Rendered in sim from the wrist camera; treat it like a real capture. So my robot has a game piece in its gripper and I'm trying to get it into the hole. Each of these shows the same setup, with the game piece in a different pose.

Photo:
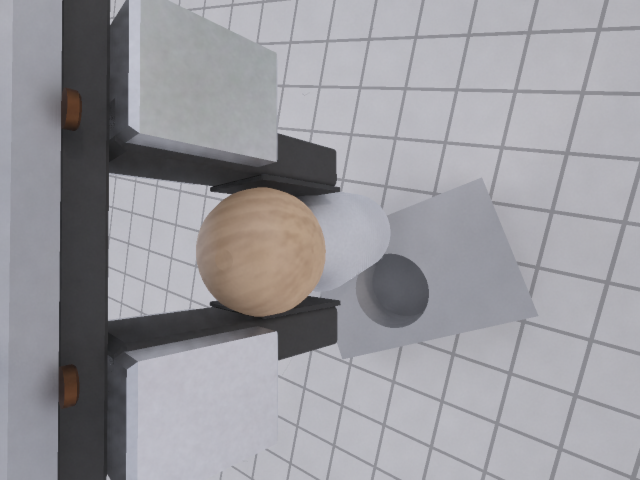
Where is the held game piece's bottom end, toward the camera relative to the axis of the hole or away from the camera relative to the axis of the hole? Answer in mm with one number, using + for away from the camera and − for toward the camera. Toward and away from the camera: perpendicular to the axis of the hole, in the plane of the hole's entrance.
4
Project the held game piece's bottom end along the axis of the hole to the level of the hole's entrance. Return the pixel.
(365, 232)

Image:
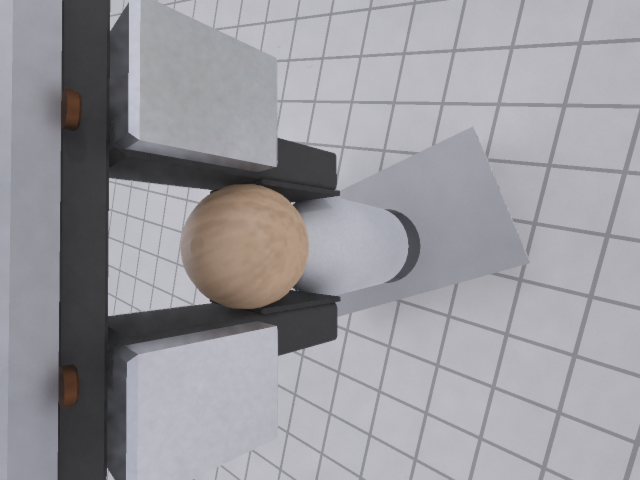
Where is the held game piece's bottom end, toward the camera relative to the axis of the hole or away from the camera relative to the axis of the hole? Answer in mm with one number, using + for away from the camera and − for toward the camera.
0
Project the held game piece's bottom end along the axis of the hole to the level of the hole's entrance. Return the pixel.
(383, 245)

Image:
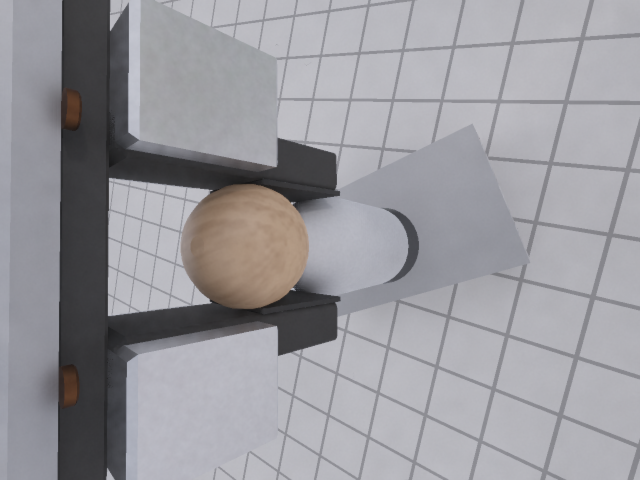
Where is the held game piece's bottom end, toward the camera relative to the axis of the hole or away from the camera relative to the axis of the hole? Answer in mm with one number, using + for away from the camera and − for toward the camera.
0
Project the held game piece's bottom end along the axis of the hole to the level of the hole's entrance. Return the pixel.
(380, 245)

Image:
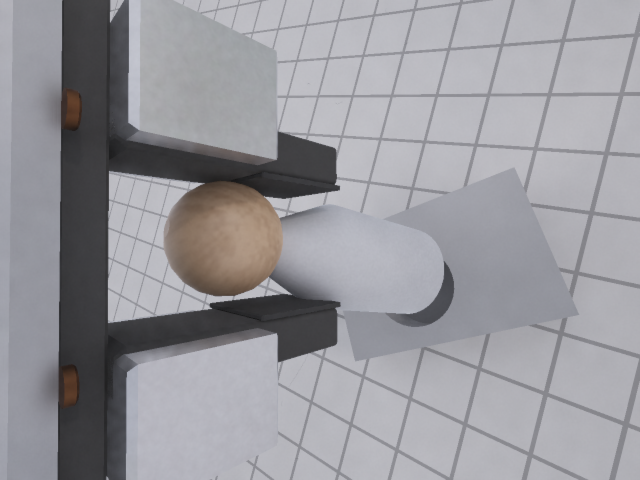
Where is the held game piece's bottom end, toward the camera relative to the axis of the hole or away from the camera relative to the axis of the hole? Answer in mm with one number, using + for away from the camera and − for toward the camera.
-1
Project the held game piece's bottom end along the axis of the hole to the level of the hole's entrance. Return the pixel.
(417, 273)

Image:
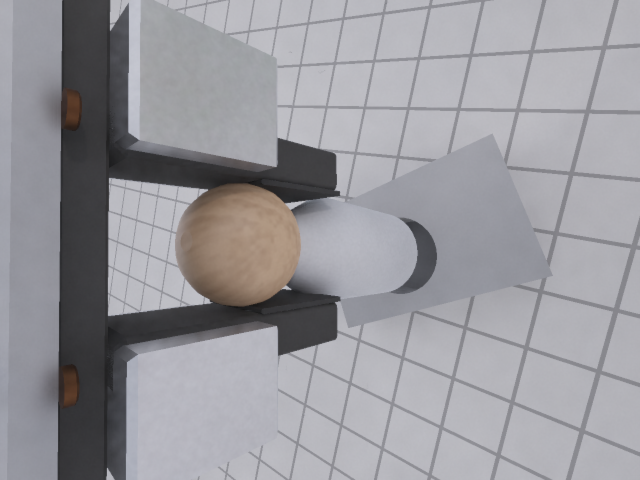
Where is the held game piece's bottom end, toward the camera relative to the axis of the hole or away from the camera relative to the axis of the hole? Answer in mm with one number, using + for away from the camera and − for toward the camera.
2
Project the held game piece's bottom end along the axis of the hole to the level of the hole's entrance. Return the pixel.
(391, 252)

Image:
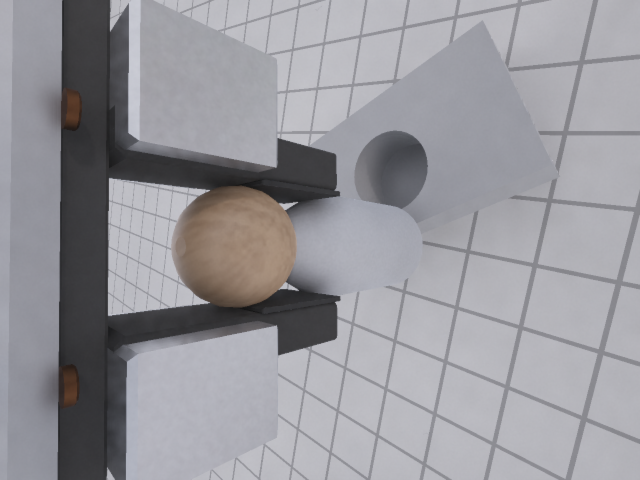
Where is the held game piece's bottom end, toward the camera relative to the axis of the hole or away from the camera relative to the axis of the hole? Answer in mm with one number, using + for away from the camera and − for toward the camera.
-5
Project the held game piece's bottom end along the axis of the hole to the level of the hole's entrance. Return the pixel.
(388, 245)

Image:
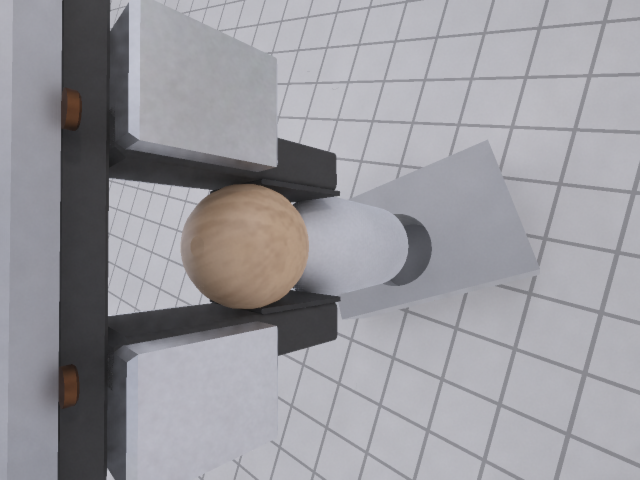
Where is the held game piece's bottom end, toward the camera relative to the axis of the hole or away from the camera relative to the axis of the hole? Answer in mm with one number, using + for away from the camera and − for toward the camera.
2
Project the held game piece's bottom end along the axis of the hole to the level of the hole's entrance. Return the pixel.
(388, 252)
